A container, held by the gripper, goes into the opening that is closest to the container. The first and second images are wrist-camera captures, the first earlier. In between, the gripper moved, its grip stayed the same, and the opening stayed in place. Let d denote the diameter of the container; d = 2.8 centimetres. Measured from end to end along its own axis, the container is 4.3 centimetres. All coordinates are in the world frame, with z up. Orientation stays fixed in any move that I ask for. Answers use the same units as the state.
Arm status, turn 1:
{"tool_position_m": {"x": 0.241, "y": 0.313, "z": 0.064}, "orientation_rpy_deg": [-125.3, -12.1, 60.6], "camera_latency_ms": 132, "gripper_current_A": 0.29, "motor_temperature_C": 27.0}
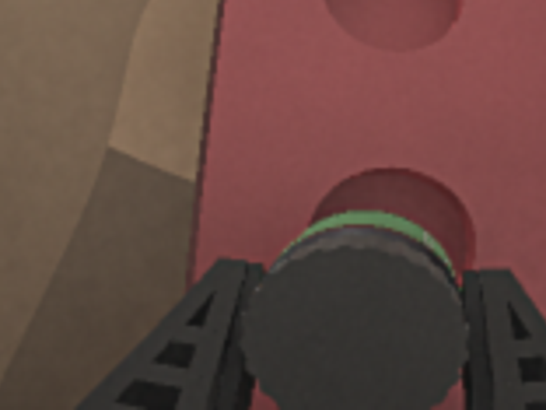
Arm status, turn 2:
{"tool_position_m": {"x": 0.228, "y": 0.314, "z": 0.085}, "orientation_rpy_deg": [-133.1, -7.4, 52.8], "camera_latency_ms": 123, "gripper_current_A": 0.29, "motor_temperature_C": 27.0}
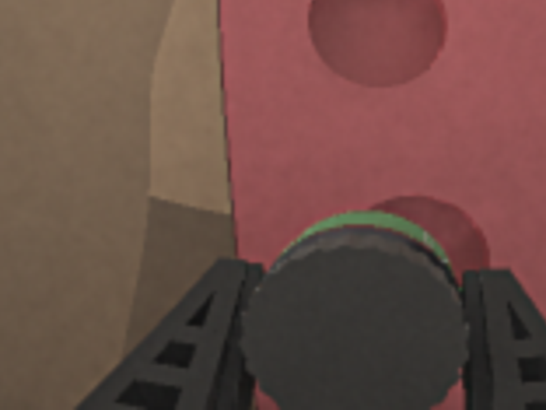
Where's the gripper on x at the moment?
0.228 m
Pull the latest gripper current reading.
0.29 A
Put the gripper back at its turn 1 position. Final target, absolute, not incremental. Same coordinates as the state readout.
{"x": 0.241, "y": 0.313, "z": 0.064}
